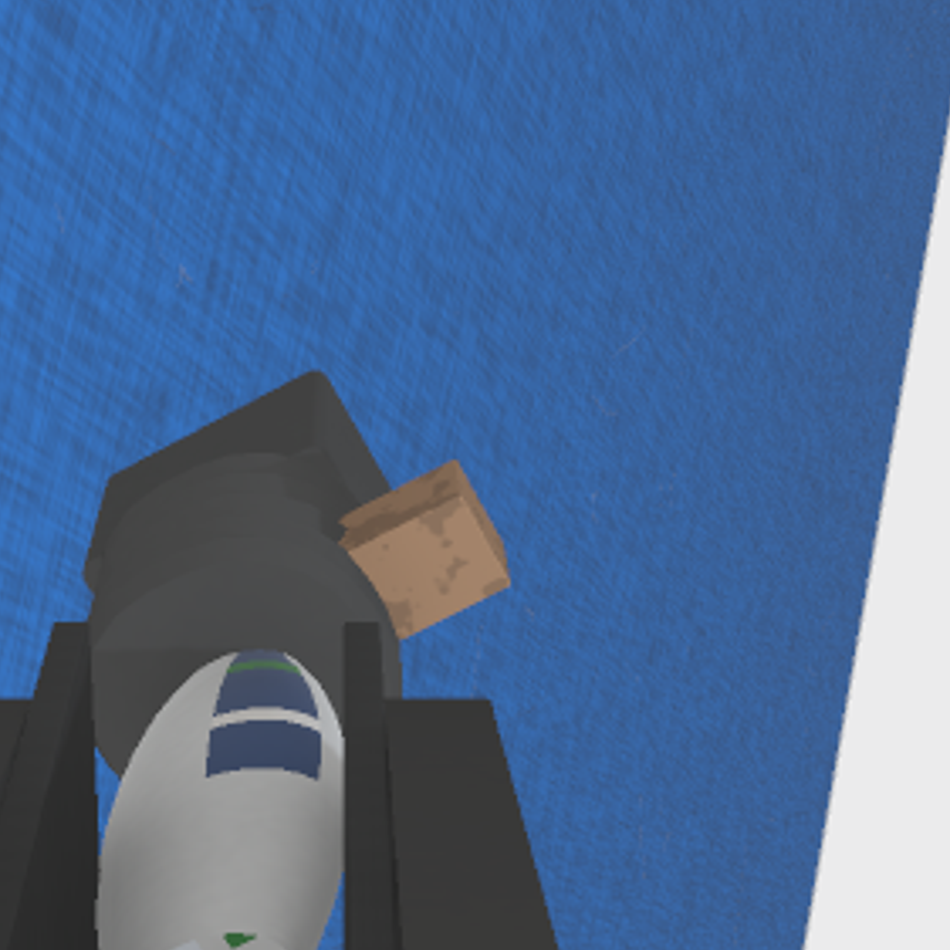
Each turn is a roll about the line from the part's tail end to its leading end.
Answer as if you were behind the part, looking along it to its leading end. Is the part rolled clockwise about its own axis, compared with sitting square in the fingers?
No
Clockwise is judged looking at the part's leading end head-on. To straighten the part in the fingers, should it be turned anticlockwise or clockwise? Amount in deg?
Anticlockwise, 29°
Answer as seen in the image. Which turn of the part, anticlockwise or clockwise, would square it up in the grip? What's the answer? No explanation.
Clockwise
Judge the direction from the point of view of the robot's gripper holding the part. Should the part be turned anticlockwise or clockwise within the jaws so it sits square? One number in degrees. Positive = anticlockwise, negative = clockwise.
-29
